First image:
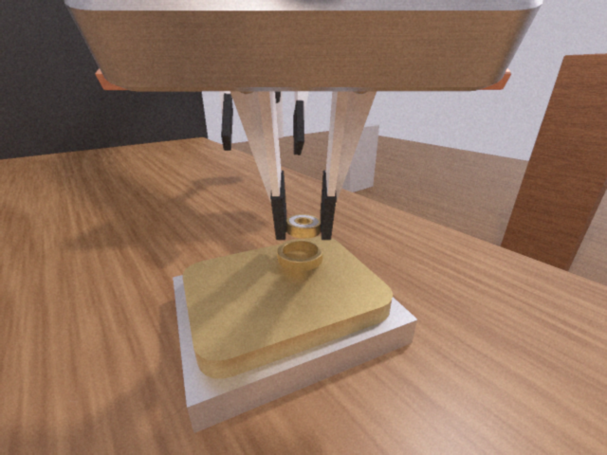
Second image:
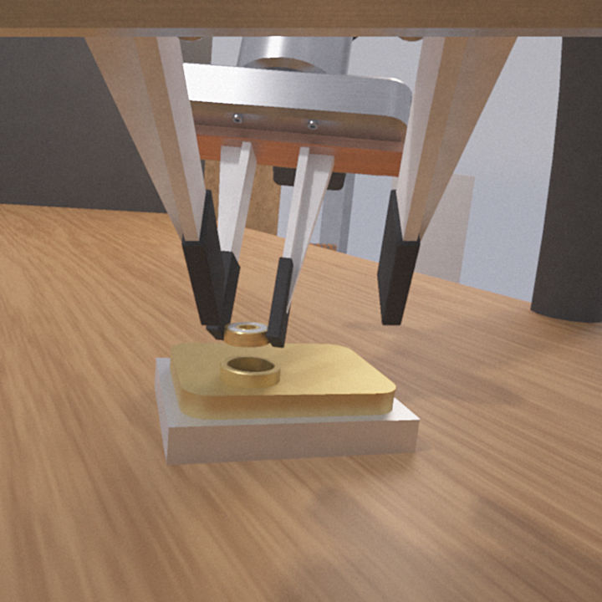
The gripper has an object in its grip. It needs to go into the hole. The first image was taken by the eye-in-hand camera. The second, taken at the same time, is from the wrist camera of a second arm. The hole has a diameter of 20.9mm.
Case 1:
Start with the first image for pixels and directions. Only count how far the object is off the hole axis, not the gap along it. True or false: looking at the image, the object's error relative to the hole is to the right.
True
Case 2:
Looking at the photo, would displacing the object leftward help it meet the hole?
Yes
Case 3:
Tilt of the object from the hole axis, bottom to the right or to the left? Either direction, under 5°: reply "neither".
neither
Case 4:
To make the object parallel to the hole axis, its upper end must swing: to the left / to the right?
Left
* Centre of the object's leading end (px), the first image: (303, 230)
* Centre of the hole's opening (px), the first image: (300, 249)
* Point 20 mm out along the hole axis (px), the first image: (300, 218)
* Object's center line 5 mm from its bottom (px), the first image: (303, 222)
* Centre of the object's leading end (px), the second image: (247, 340)
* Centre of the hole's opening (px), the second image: (250, 364)
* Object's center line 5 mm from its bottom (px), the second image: (247, 329)
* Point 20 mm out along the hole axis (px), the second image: (254, 320)
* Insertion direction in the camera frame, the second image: [-0.09, 0.98, 0.19]
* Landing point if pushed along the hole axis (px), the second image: (245, 365)
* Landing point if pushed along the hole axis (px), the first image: (303, 247)
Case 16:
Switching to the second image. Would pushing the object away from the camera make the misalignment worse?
No
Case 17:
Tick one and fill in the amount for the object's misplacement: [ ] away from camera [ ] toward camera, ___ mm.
Toward camera, 2 mm
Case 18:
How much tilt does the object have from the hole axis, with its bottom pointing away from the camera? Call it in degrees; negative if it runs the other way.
0
